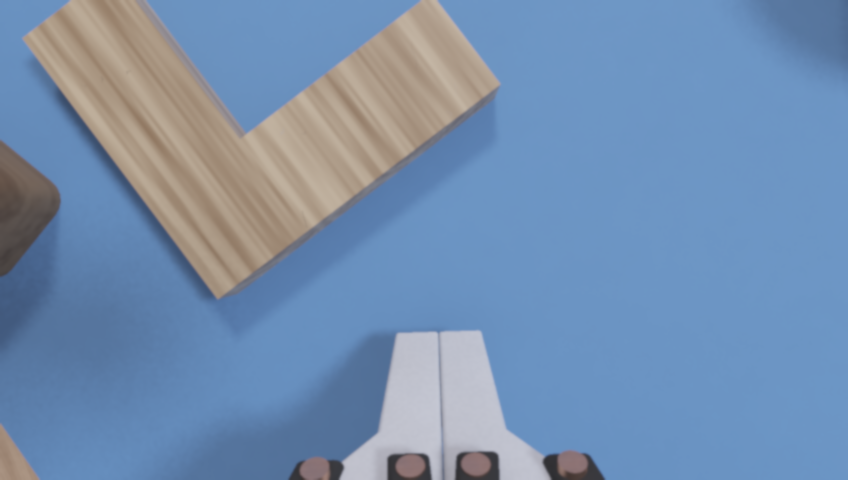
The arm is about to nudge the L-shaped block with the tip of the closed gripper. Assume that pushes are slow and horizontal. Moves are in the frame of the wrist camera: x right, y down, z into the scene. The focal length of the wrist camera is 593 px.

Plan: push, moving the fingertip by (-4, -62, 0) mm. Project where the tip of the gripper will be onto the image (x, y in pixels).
(421, 93)

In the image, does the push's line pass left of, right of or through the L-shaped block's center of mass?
Right of it

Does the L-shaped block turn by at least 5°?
Yes
